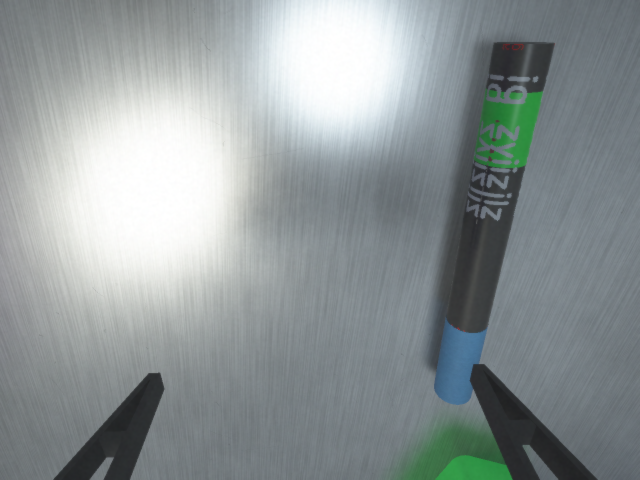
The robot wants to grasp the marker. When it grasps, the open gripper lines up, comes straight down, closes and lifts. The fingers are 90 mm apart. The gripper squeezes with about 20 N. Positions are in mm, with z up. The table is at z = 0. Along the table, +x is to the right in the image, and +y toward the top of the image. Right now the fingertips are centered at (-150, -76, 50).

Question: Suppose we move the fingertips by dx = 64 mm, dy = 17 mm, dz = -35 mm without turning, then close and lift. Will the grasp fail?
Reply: Yes.

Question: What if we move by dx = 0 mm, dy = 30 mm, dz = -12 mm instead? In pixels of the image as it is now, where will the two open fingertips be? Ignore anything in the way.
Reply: (155, 270) and (475, 263)

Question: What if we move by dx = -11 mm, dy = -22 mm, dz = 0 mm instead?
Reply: (140, 432) and (424, 424)

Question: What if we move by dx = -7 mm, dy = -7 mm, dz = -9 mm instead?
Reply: (151, 374) and (434, 366)
